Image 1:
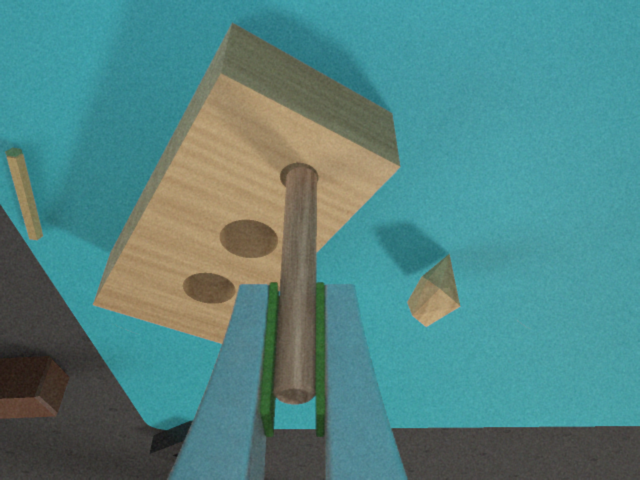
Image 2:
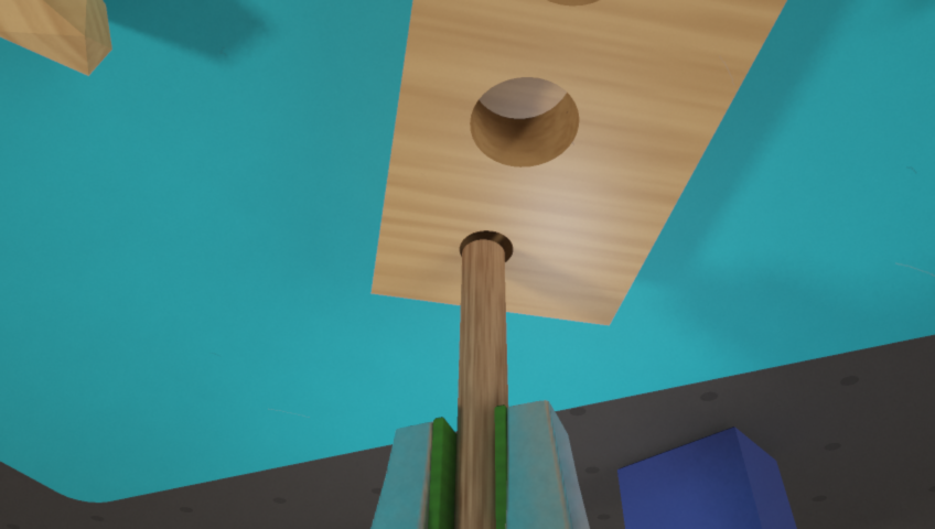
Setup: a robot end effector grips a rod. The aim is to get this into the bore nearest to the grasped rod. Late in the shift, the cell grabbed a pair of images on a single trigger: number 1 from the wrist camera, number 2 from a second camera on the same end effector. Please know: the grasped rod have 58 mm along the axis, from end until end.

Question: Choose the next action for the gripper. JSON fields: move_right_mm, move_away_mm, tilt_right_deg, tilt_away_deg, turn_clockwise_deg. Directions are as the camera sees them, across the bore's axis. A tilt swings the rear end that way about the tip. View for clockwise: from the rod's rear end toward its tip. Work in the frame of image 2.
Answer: {"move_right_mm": 0.5, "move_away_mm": -0.5, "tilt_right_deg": 0, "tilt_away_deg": 0, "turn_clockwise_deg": 0}

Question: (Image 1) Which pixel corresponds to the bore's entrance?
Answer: (299, 177)

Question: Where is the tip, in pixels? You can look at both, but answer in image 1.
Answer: (301, 177)

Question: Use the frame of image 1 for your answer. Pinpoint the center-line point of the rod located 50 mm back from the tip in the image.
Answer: (295, 354)

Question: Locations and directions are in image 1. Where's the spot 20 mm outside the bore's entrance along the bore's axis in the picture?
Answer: (296, 236)

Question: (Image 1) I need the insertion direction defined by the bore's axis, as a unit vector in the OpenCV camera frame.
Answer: [0.00, -0.75, 0.66]

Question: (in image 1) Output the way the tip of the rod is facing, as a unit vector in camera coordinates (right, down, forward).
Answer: [0.00, -0.75, 0.66]

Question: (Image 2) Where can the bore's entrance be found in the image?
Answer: (486, 249)

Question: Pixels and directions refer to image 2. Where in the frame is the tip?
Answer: (483, 252)

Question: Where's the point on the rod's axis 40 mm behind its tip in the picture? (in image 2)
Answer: (483, 453)

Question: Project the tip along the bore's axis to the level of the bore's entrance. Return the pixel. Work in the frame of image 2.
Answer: (483, 251)

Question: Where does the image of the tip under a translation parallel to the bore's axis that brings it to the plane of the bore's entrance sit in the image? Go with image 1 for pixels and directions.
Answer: (301, 176)

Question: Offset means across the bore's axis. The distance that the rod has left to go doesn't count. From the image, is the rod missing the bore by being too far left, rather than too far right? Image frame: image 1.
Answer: No

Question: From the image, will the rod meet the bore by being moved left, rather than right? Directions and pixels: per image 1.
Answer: Yes
